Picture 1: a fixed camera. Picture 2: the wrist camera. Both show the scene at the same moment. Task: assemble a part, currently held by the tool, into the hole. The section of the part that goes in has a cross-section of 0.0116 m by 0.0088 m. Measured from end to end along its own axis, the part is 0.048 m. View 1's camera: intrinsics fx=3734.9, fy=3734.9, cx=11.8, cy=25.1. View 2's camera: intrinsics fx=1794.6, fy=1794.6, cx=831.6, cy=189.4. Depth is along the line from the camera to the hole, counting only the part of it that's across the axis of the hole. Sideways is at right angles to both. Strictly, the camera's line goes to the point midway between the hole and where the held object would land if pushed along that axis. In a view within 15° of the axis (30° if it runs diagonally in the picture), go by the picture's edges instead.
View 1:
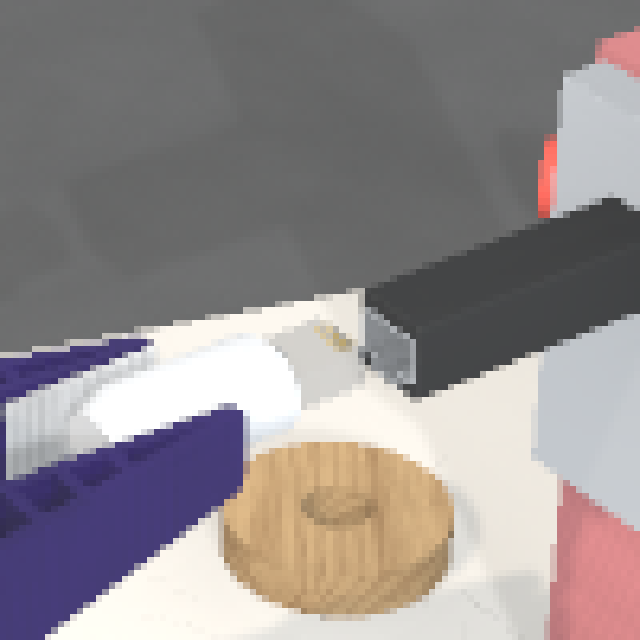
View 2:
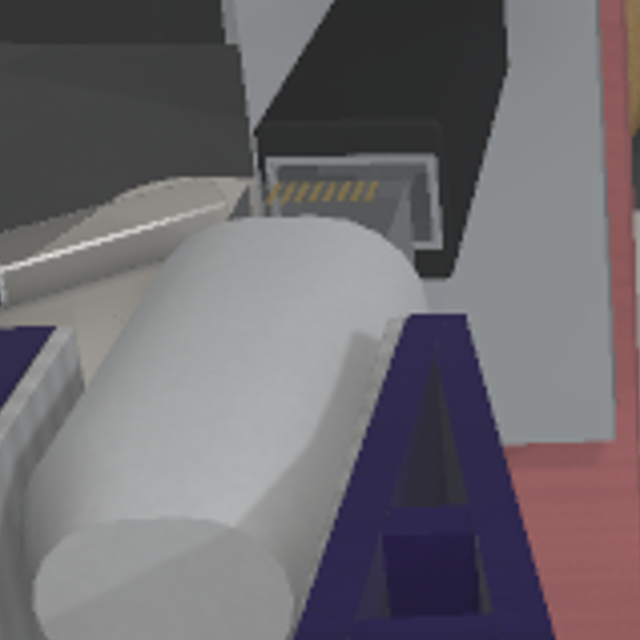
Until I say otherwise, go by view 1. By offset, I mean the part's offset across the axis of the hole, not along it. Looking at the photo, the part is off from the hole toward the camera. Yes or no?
Yes
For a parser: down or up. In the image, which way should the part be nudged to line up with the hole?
down
